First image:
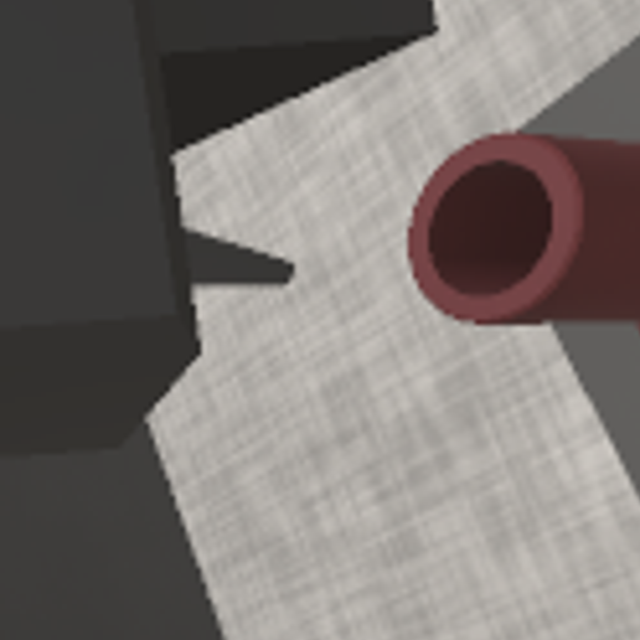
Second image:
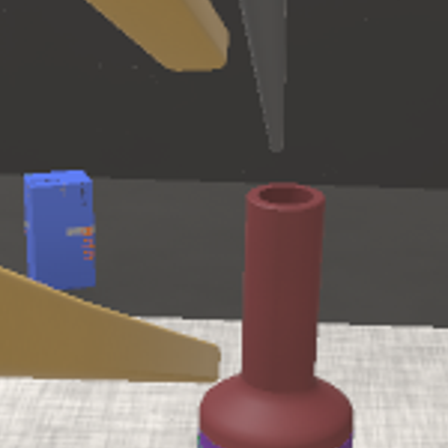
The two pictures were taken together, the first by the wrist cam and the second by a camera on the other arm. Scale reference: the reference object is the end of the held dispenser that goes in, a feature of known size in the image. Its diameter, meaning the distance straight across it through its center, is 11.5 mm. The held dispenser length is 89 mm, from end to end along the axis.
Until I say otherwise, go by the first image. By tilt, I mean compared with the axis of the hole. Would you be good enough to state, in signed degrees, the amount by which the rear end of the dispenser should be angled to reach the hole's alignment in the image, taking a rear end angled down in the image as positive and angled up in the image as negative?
+5.5°
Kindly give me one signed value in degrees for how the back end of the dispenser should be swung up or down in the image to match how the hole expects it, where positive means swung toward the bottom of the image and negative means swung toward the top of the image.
+5.5°
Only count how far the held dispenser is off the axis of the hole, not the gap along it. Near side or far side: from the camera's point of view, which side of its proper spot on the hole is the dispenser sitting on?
Far side
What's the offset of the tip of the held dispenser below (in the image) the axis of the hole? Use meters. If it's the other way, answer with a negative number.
0.0043
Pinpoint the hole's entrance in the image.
[488, 229]
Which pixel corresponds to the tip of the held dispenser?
[284, 272]
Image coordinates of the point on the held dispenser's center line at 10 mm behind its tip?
[201, 260]
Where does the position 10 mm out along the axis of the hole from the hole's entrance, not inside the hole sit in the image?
[415, 226]
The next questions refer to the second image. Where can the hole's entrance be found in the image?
[286, 195]
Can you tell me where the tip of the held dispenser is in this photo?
[277, 150]
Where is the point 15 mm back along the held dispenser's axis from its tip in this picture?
[270, 76]
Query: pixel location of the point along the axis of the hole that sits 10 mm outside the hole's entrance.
[288, 149]
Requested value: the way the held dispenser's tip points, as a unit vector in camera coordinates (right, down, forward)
[0.11, 0.87, 0.48]
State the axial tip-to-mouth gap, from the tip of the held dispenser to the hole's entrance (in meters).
0.0131
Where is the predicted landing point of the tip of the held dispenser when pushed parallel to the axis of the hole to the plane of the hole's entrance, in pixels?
[274, 212]
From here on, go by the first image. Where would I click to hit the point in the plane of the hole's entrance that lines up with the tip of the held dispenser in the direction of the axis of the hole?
[378, 274]
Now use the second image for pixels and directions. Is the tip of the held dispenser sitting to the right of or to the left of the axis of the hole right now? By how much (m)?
0.0022 m left
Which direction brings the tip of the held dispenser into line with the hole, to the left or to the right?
Right
